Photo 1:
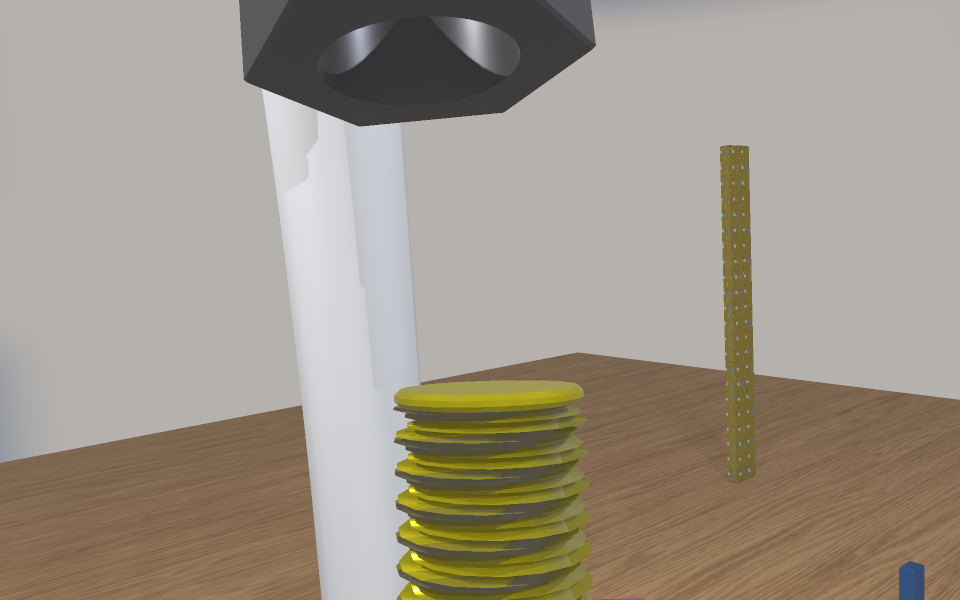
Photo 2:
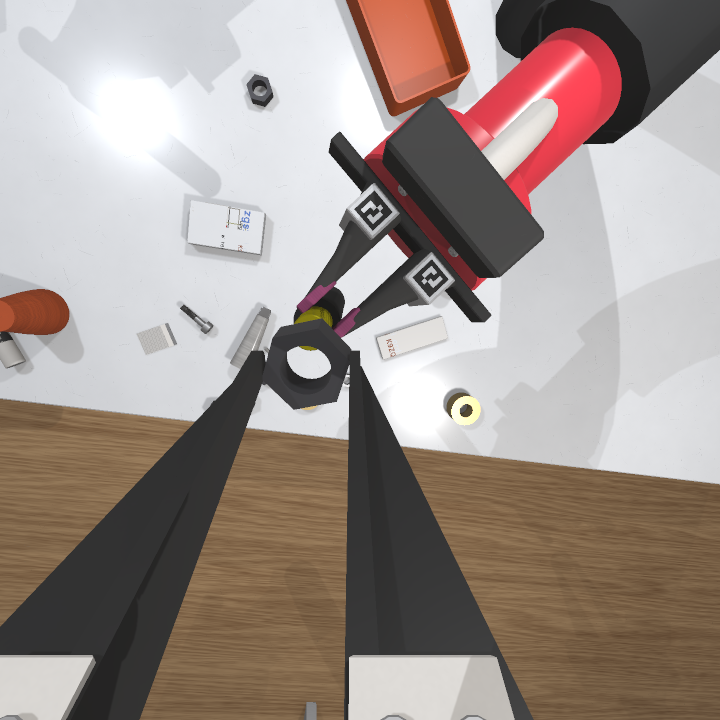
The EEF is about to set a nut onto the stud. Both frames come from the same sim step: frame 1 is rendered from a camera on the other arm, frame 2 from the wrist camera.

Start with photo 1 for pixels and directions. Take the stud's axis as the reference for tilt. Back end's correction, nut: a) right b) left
a
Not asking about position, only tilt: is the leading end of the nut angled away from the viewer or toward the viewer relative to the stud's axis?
Toward
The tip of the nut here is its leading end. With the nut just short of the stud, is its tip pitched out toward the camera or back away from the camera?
Out toward the camera
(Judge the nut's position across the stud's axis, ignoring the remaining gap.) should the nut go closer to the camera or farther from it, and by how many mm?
closer to the camera, 0.8 mm
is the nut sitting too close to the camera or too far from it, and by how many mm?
too far from the camera, 0.8 mm
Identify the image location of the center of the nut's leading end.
[420, 66]
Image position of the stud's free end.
[488, 386]
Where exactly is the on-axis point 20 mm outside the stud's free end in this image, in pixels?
[481, 143]
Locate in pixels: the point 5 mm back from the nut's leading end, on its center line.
[415, 10]
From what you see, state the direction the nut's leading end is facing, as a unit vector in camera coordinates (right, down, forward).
[0.10, 0.99, -0.13]
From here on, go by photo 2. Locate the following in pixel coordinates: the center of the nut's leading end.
[310, 356]
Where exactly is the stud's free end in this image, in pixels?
[310, 332]
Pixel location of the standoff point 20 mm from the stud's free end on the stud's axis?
[304, 342]
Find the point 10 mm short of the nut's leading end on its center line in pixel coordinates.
[306, 366]
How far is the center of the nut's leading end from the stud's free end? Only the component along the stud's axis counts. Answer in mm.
26.8 mm
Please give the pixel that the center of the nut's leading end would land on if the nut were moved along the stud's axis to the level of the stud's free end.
[317, 342]
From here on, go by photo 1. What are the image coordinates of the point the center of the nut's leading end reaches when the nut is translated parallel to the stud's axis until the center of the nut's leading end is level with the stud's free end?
[429, 388]
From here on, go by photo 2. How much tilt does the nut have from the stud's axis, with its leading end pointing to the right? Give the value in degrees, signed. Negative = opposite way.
+1
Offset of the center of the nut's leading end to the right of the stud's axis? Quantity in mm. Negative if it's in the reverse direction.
+2.8
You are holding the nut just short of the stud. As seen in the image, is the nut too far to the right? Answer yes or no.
Yes
